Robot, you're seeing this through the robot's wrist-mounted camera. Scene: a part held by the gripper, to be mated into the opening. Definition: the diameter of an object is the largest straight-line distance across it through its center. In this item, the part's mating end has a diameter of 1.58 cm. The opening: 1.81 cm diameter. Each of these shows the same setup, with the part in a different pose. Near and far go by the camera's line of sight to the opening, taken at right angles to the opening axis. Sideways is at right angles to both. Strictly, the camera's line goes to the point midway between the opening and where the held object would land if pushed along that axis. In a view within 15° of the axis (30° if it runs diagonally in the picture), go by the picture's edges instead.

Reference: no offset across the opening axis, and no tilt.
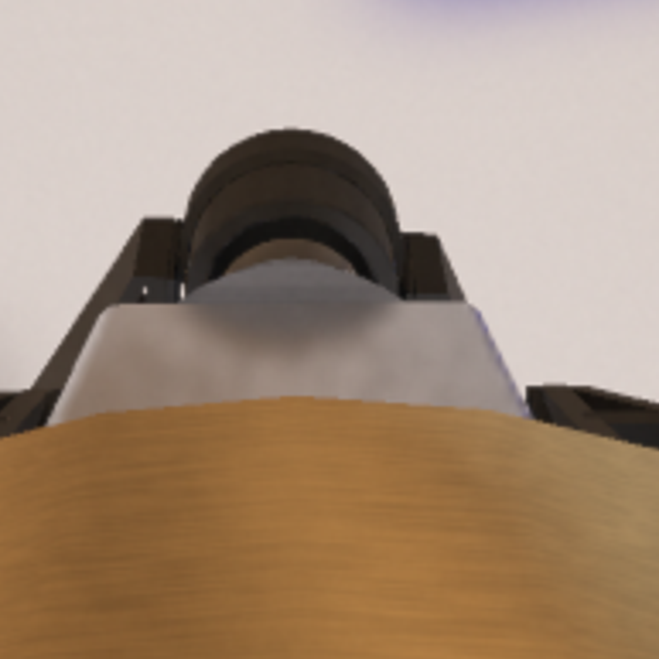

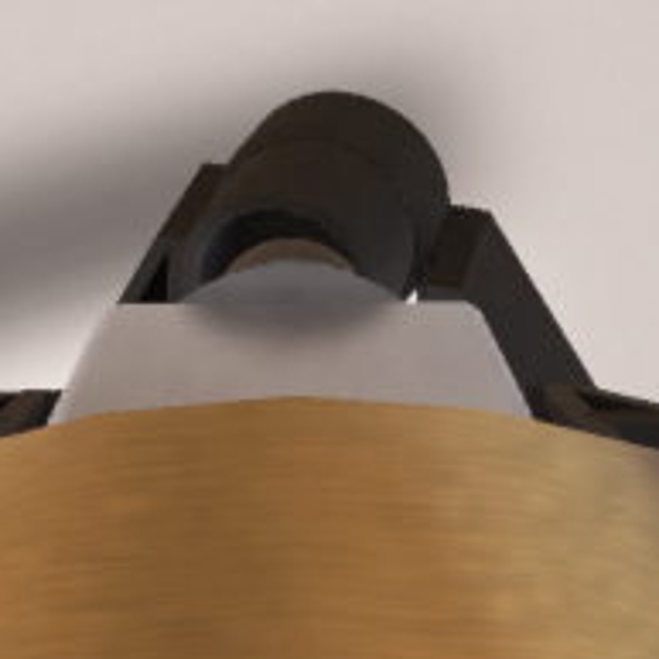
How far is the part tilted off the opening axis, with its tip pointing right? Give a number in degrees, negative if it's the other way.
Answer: -10

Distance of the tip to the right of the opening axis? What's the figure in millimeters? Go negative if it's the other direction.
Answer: 2

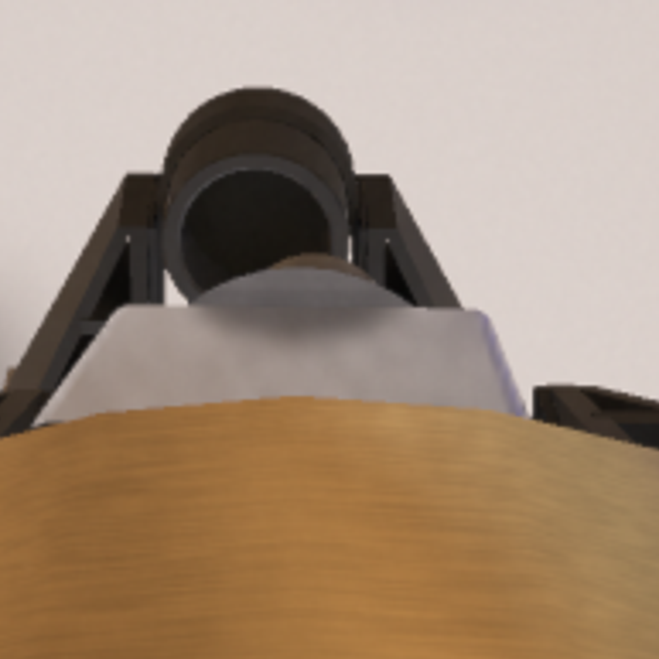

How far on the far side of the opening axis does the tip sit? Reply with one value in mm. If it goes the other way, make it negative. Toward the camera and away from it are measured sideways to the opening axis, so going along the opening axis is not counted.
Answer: 0

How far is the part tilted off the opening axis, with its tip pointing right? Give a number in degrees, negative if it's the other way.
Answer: 3

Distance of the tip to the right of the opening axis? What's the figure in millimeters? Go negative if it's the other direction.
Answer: 7

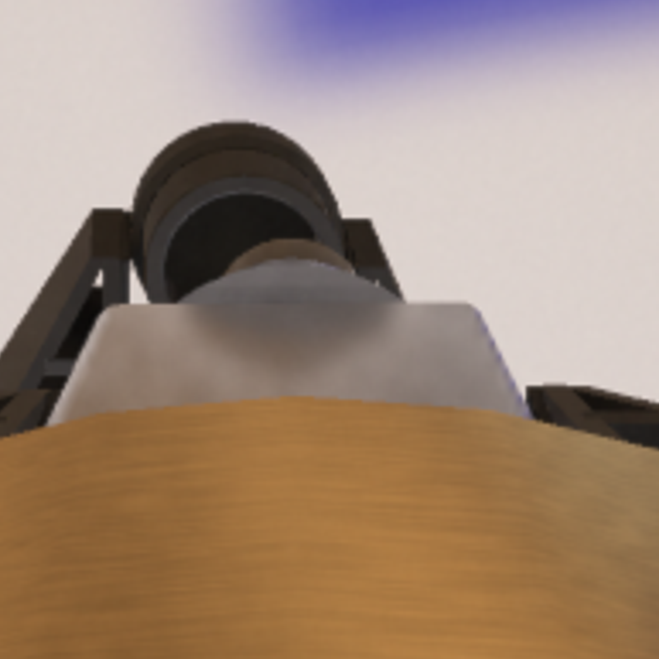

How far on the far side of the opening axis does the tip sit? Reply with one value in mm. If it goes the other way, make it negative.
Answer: 1

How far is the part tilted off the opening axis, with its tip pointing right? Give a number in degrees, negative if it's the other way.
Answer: 6

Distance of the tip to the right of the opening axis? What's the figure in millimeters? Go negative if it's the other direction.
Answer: 4

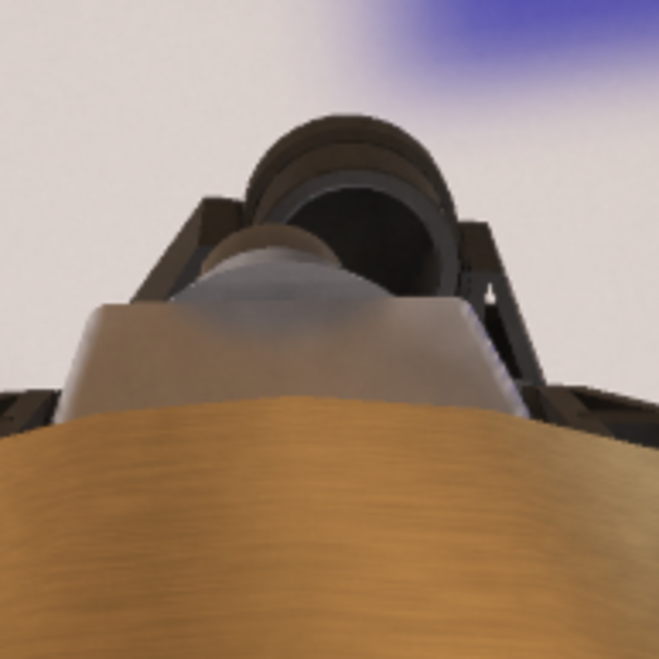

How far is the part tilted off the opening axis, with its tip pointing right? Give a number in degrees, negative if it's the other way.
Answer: -2

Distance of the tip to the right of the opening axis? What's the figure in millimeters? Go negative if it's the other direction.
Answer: -9

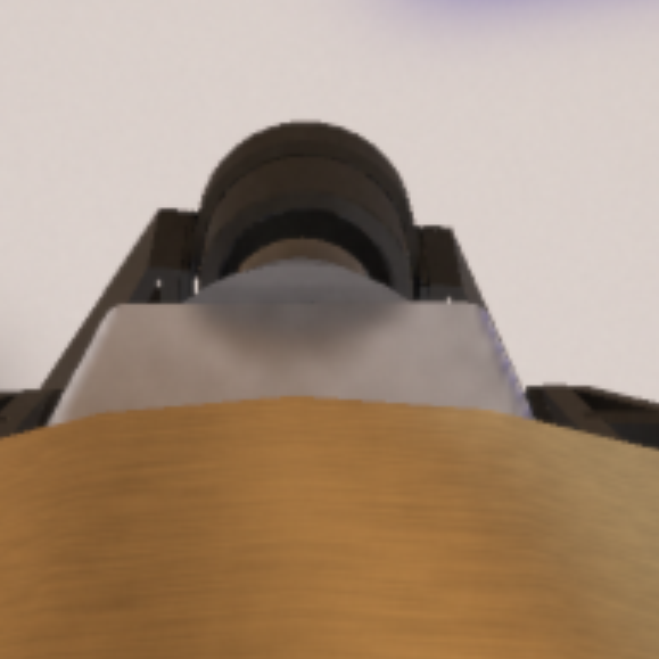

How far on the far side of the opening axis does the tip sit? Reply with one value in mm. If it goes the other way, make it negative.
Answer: 1

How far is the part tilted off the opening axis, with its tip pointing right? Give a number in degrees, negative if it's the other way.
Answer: 1

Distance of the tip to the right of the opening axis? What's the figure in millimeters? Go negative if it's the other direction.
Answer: 0

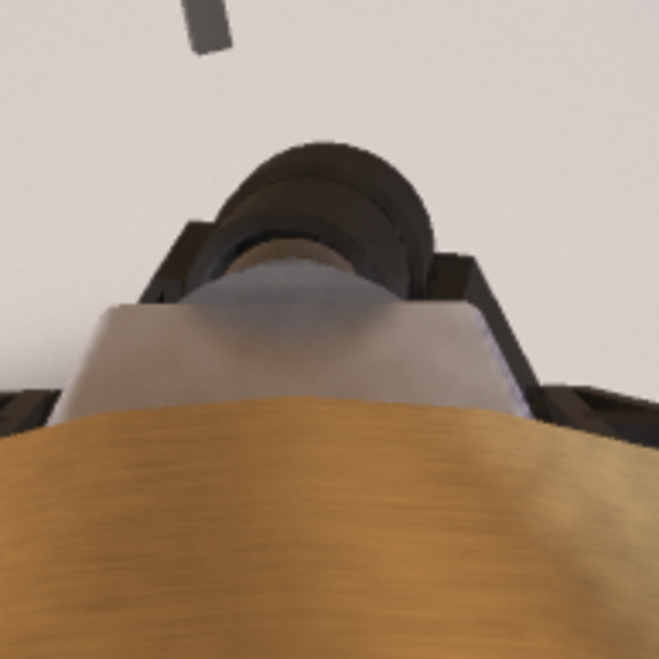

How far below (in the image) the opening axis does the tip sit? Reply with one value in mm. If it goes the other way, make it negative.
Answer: -2

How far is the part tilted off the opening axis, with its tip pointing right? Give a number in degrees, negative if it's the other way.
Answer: -13

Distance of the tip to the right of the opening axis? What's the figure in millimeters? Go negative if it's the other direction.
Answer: 2

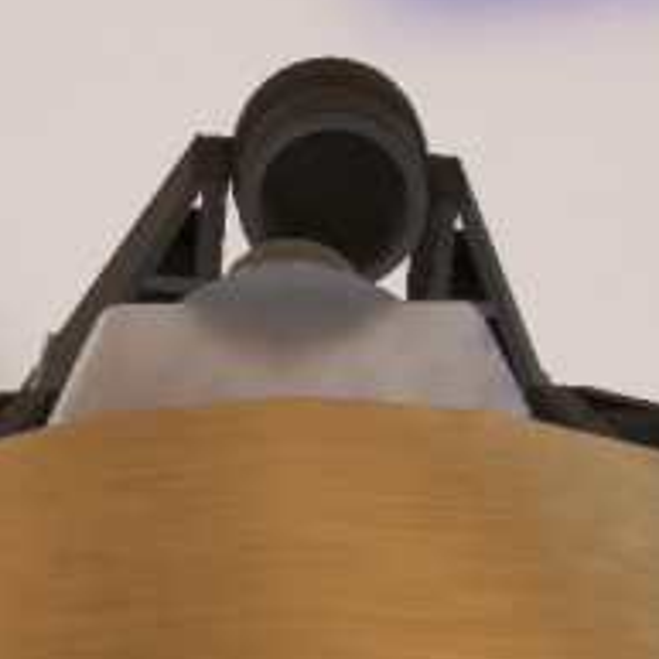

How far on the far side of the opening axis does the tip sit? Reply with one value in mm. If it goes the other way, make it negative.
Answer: 3

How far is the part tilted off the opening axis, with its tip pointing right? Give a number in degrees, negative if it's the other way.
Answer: 0

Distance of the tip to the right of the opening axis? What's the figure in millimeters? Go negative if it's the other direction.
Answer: -5
